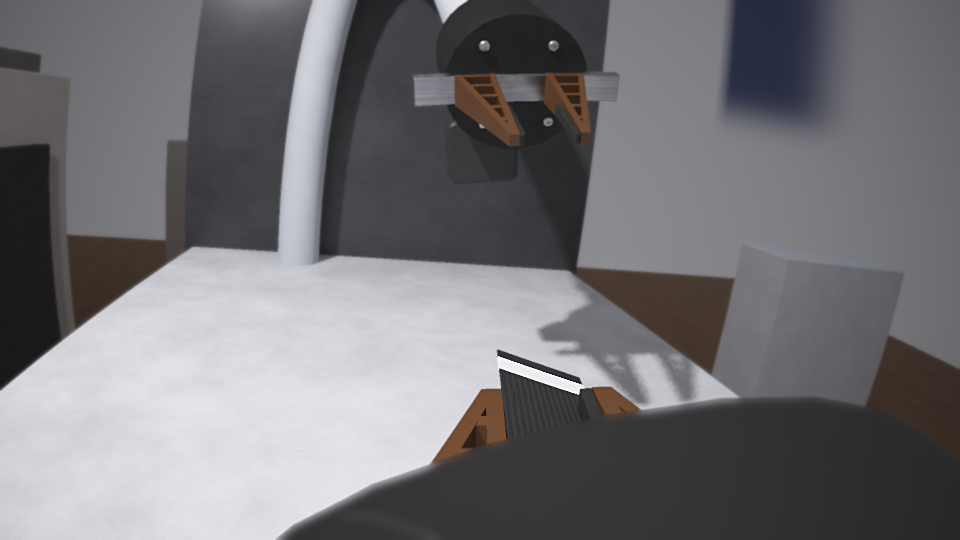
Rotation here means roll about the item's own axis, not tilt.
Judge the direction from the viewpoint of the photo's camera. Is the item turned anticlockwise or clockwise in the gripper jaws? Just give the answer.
Clockwise

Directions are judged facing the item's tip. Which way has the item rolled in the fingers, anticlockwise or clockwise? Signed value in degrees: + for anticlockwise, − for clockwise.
21

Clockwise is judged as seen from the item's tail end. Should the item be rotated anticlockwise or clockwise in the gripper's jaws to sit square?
Anticlockwise

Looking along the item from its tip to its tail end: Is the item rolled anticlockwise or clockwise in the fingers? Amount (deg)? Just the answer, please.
Anticlockwise, 21 deg
